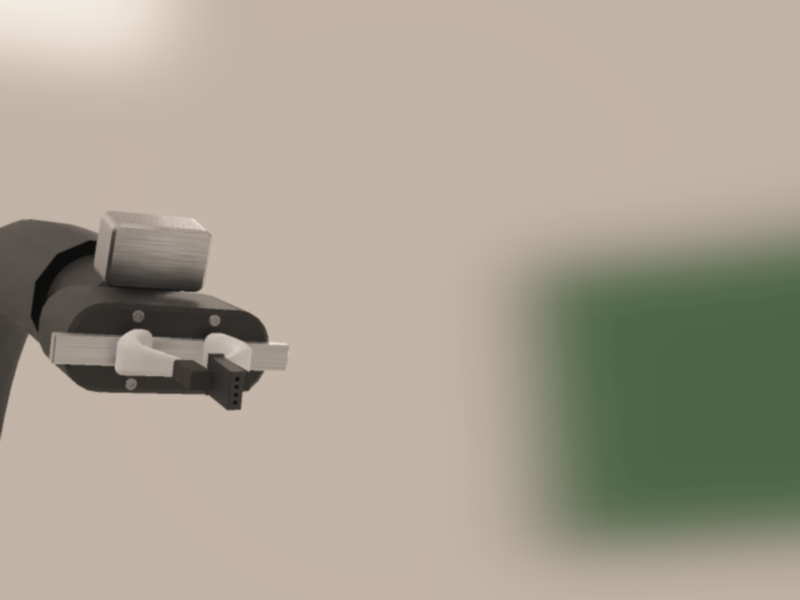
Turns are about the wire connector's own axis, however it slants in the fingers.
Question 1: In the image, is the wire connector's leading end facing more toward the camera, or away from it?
toward
